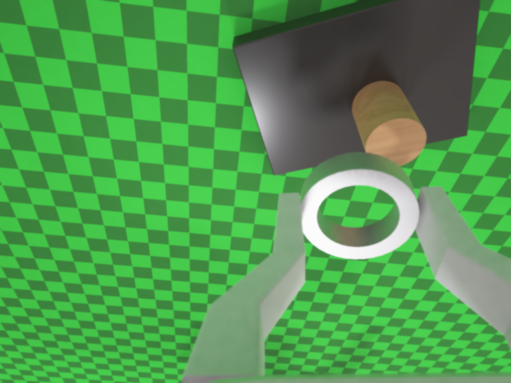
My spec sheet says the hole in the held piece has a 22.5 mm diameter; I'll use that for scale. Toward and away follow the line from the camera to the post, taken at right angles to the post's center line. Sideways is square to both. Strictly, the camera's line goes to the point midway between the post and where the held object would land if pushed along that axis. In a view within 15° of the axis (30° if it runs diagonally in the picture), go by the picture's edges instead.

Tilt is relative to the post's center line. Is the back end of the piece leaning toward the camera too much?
Yes
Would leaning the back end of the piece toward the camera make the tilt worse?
Yes
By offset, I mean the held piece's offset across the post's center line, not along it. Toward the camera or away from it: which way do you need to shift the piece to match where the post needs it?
Toward
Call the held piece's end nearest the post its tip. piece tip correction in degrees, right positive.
-4.4
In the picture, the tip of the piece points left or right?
right
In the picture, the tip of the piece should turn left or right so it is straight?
left
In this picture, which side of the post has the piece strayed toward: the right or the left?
It has strayed toward the left.
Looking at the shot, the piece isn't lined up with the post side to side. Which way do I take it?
Right
